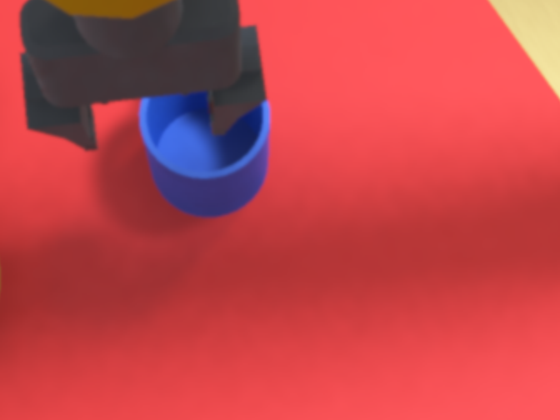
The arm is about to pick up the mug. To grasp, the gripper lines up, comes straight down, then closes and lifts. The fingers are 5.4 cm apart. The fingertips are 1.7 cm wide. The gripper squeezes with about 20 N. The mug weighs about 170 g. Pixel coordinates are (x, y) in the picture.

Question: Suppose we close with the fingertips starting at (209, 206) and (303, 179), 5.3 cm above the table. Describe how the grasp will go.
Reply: A finger hits the mug on the way in.
